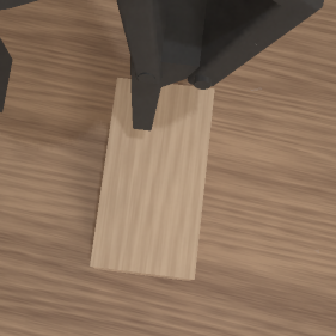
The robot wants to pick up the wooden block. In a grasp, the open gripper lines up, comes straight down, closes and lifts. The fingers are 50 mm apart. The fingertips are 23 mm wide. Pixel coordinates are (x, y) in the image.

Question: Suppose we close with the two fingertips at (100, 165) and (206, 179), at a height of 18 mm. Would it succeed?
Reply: Yes
